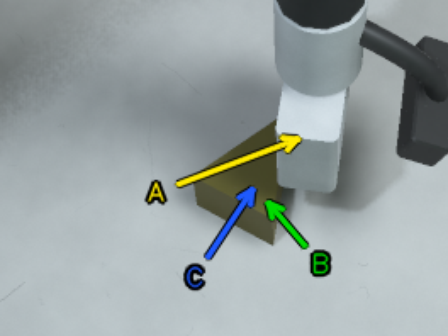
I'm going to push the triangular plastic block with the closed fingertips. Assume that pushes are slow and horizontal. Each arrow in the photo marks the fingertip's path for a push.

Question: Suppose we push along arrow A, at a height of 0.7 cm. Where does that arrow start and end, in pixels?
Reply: From [178, 184] to [297, 139]

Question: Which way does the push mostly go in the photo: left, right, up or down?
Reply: right

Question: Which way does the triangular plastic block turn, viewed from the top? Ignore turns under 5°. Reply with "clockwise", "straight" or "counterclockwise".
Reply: clockwise
